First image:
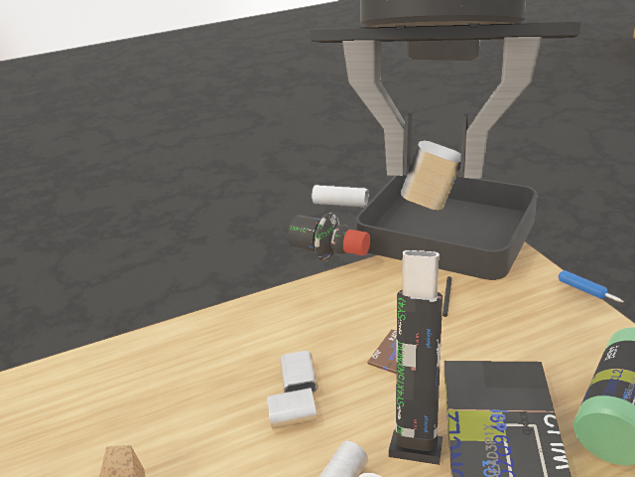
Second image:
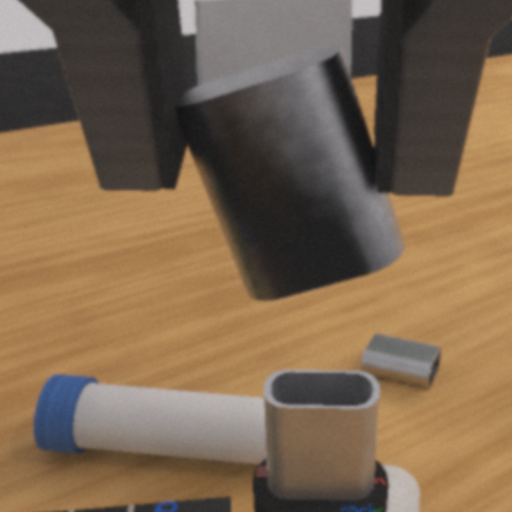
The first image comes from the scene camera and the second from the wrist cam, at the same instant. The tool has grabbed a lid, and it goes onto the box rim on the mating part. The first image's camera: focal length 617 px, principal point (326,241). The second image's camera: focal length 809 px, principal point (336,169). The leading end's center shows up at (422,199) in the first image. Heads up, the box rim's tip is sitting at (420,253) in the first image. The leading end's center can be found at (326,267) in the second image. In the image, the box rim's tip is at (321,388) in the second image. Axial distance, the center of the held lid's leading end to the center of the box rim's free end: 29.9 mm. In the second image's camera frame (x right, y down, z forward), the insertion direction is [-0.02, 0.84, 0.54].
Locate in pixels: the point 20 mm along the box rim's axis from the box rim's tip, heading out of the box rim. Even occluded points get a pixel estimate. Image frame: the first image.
(421,219)
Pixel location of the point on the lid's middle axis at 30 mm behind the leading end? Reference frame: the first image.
(440,151)
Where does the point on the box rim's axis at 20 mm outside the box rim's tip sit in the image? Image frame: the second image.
(322,300)
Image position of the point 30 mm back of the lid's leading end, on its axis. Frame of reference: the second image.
(256,76)
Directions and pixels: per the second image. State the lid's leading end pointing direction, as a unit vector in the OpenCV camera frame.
[0.31, 0.90, 0.31]
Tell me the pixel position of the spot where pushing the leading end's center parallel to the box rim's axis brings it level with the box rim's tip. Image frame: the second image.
(324,407)
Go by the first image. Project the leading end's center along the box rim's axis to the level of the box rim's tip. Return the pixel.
(420,251)
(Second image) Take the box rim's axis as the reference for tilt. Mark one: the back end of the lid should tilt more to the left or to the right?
right
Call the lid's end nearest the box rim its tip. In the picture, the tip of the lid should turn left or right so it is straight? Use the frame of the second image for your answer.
left
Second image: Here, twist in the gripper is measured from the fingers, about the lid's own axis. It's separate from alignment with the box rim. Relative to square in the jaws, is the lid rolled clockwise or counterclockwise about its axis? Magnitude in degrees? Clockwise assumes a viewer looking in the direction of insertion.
clockwise, 2 deg
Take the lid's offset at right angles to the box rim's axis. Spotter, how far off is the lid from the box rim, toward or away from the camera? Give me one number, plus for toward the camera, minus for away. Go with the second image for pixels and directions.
+4 mm
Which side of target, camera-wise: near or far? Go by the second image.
Near.
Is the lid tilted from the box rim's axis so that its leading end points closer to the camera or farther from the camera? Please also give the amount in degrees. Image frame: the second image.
closer, 14 deg
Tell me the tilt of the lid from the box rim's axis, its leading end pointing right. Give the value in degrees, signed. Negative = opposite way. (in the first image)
-17
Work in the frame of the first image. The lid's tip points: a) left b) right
a
